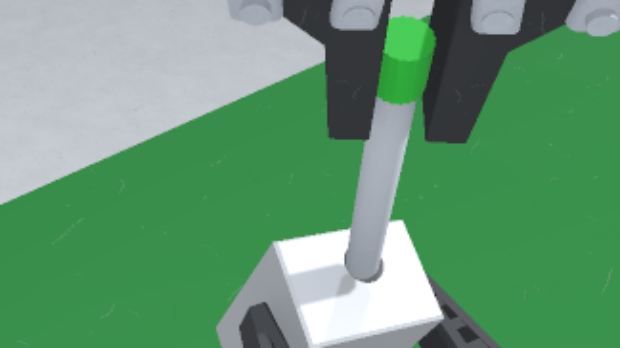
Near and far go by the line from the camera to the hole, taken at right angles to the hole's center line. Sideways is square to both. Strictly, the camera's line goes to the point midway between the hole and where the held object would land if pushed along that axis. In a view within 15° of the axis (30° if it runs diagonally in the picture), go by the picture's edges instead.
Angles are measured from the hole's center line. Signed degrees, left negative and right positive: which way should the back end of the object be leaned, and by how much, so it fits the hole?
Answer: +13°
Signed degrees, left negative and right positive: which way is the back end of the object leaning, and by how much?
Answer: -13°
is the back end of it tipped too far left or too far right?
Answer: left
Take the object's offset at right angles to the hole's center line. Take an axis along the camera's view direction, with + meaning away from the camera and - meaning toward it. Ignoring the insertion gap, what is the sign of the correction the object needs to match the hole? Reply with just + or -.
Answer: +
